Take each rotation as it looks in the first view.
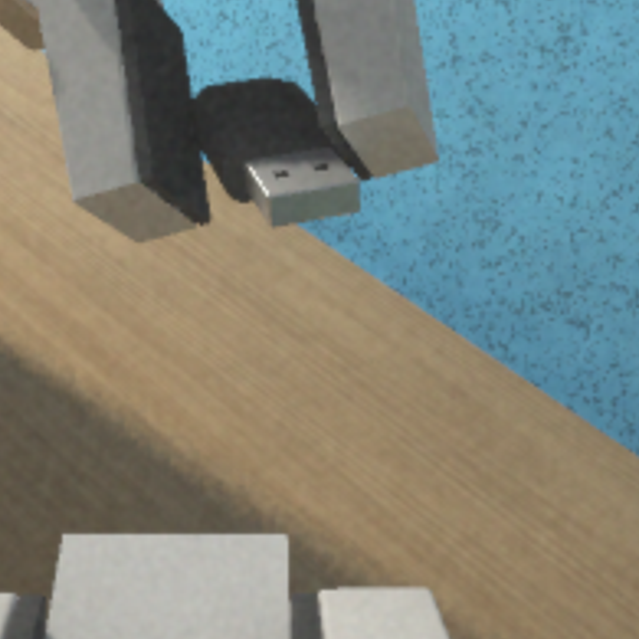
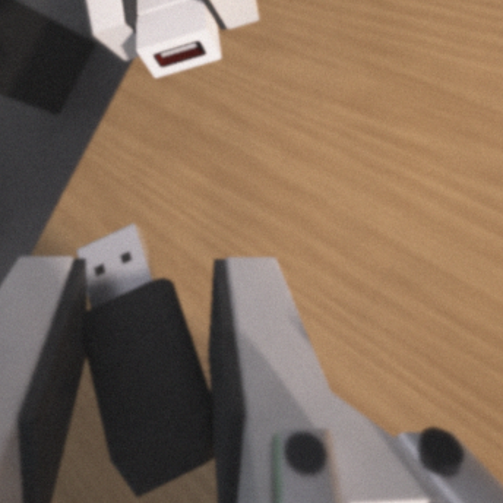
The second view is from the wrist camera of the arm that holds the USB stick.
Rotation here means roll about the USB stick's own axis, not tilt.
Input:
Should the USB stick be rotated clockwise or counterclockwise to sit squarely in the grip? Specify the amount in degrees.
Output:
17 degrees counterclockwise
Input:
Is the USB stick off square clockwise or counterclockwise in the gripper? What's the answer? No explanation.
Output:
clockwise
